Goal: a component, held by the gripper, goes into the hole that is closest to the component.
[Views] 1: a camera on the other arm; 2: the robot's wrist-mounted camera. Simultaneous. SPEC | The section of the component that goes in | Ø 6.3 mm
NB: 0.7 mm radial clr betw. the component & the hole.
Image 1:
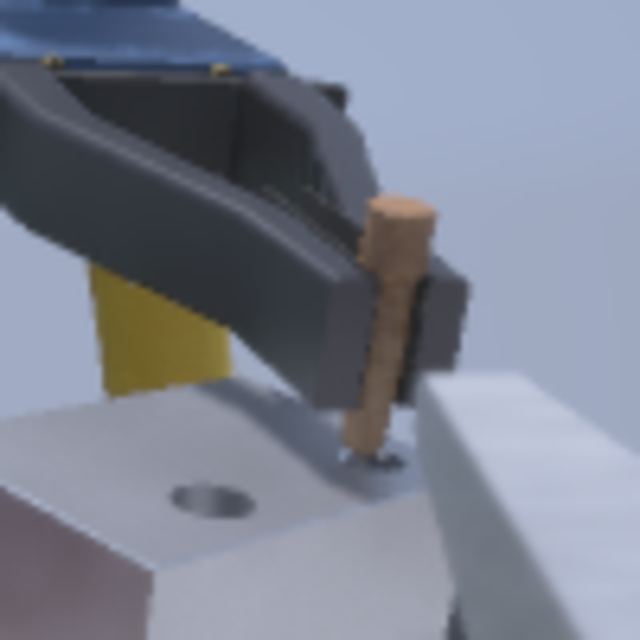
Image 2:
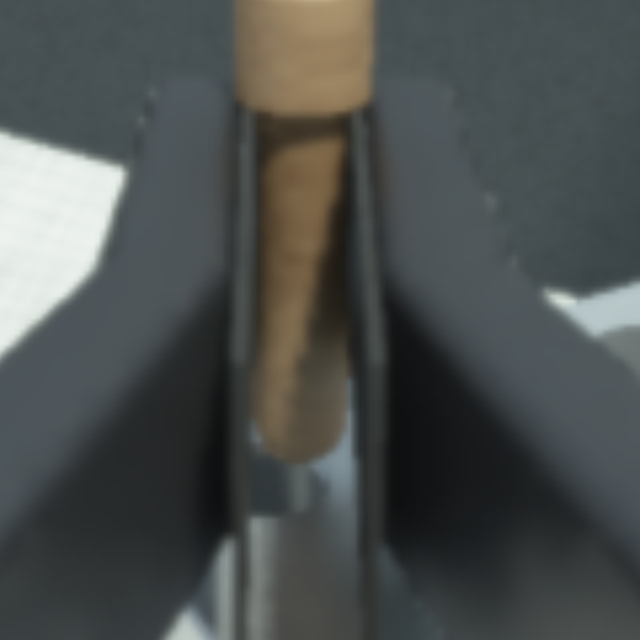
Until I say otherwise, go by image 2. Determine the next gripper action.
Swing the component's back end 2° left and 5° closer to the camera, pivoting on its leading end. Move the component 2.5 mm left and 0.6 mm closer to the camera. Then slide it straight in.
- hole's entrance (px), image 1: (373, 459)
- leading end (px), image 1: (360, 453)
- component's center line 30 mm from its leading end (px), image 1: (397, 240)
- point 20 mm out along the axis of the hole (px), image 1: (397, 317)
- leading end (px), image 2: (300, 457)
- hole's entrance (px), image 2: (265, 478)
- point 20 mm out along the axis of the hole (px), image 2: (254, 217)
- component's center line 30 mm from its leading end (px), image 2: (302, 40)
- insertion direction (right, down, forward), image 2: [0.03, 0.92, 0.39]
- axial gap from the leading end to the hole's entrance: 1.1 mm
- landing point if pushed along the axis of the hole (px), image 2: (301, 471)
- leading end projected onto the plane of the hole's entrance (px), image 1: (359, 461)
